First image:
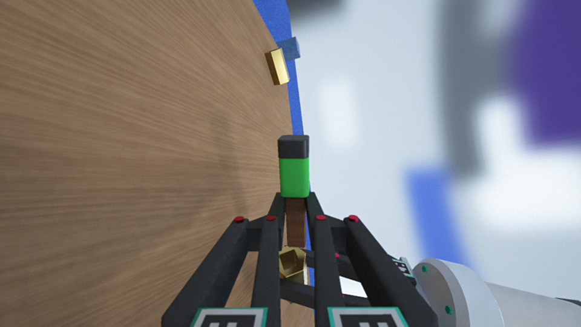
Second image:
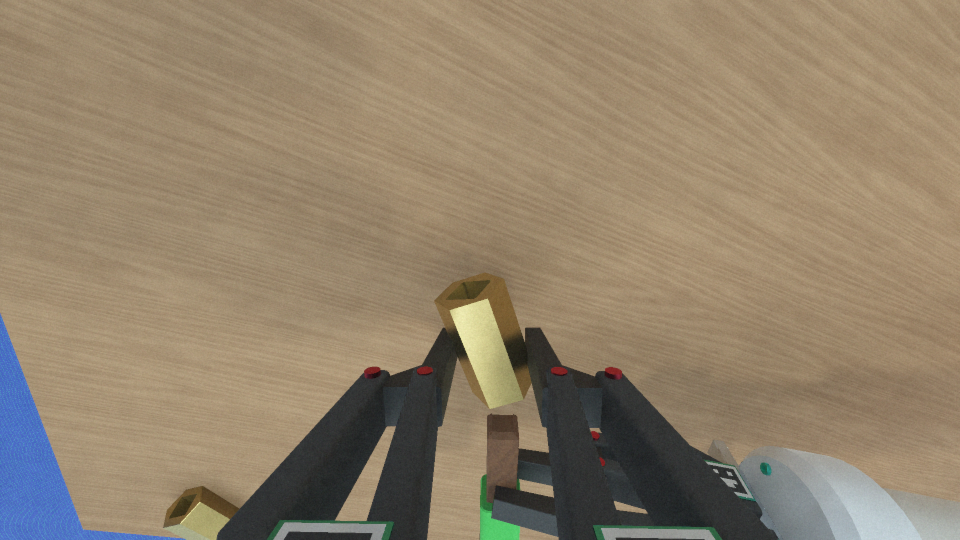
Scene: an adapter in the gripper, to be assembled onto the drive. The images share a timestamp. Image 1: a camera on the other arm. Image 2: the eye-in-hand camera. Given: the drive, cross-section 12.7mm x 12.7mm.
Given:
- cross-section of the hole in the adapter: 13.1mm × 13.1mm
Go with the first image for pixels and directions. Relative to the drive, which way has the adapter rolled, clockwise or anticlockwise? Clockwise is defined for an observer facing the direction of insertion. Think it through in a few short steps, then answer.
Across its leading end, its midline runs from (273, 265) to (304, 253)
Matched to the drive, that would run from (273, 258) to (306, 260)
So it's rolled about 26° clockwise
=> Clockwise

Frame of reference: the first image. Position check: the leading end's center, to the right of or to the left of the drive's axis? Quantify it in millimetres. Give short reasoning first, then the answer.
Leading end at (289, 259), drive at (297, 243)
Gap along the axis ≈ 14.5 mm
Pushed straight on, it lands at (288, 243)
Its miss has a component of 8.3 px to the left
Scale that way ≈ 1.37 px/mm
Offset = 8.3 / 1.37 = 6.1 mm
=> 6.1 mm left

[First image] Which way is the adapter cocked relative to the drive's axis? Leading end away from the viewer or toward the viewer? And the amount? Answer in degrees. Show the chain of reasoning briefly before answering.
Leading end at (289, 259)
30 mm back along its center line: (292, 278)
If it were straight, that would be at (290, 290)
The difference has a component of 9.7 px away from the viewer
At about 1.05 px/mm, that's 9.7 / 1.05 = 9.2 mm
Its rear end leans asin(9.2 / 30) = 18° that way, so its leading end points toward the viewer
=> 18° toward

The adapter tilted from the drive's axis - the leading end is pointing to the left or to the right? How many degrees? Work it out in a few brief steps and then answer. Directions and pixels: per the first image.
Leading end at (289, 259)
30 mm back along its center line: (292, 278)
If it were straight, that would be at (290, 290)
The difference has a component of 1.6 px to the right
At about 1.23 px/mm, that's 1.6 / 1.23 = 1.3 mm
Its rear end leans asin(1.3 / 30) = 2° that way, so its leading end points to the left
=> 2° left
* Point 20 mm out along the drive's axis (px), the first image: (297, 265)
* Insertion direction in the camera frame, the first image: [-0.03, -0.95, -0.30]
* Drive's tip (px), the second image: (502, 423)
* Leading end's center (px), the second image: (503, 384)
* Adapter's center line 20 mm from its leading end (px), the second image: (489, 344)
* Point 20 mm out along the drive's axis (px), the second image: (504, 383)
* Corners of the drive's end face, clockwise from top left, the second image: (489, 412), (514, 413), (516, 434), (489, 433)
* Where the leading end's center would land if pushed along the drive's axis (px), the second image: (503, 411)
